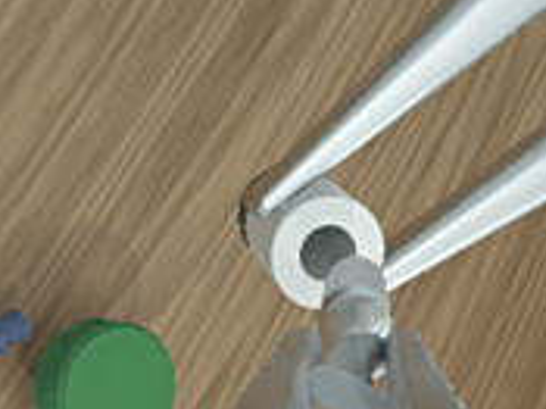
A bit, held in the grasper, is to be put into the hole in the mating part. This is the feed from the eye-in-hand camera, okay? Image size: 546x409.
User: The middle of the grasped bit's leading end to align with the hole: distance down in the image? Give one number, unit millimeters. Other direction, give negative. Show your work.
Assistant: Leading end at (356, 285), hole at (328, 253)
Gap along the axis ≈ 12.7 mm
Pushed straight in, it lands at (339, 268)
Its miss has a component of 16.0 px down in the image
Scale that way ≈ 4.34 px/mm
Offset = 16.0 / 4.34 = 3.7 mm
Answer: -3.7
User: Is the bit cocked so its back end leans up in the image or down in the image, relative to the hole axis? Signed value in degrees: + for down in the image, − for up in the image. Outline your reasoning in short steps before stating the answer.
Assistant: Leading end at (356, 285)
50 mm back along its center line: (353, 327)
If it were straight, that would be at (440, 370)
The difference has a component of 46.7 px up in the image
At about 5.44 px/mm, that's 46.7 / 5.44 = 8.6 mm
Its back end leans asin(8.6 / 50) = 10° that way, so its leading end points down in the image
Answer: -10
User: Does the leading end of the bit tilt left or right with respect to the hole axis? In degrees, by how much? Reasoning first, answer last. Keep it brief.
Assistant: Leading end at (356, 285)
50 mm back along its center line: (353, 327)
If it were straight, that would be at (440, 370)
The difference has a component of 81.9 px left
At about 5.54 px/mm, that's 81.9 / 5.54 = 14.8 mm
Its back end leans asin(14.8 / 50) = 17° that way, so its leading end points right
Answer: 17 deg right
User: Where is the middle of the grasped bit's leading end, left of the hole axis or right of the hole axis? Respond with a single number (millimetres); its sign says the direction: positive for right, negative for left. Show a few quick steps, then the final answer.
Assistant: Leading end at (356, 285), hole at (328, 253)
Gap along the axis ≈ 12.7 mm
Pushed straight in, it lands at (339, 268)
Its miss has a component of 10.9 px right
Scale that way ≈ 4.38 px/mm
Offset = 10.9 / 4.38 = 2.5 mm
Answer: 2.5
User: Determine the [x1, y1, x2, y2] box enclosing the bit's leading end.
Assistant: [331, 261, 380, 309]
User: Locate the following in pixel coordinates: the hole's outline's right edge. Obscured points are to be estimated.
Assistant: (356, 251)
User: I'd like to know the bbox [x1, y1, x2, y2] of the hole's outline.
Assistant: [299, 224, 356, 282]
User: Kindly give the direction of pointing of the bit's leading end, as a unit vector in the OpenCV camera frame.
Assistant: [0.00, -0.14, 0.99]
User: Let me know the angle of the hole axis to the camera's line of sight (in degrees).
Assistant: 23
